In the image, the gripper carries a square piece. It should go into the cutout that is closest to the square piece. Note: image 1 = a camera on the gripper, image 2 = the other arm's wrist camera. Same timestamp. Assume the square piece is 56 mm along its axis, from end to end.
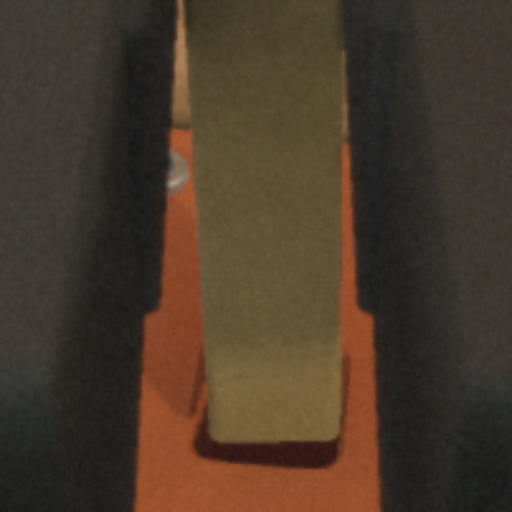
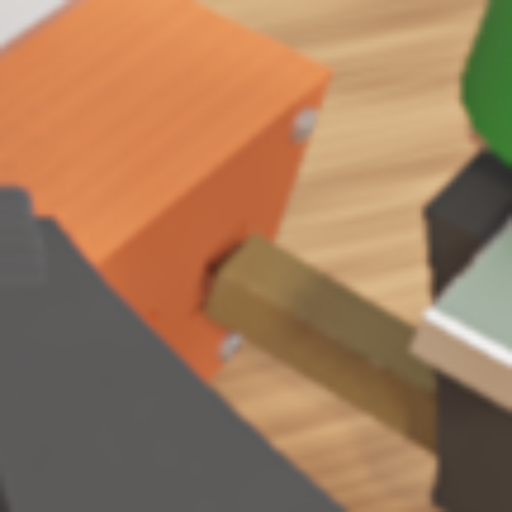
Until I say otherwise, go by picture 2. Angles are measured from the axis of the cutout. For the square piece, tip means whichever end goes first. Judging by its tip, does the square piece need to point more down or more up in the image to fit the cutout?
down
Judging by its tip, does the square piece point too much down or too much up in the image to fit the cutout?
up
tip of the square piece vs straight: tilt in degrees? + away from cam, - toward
-3.5°
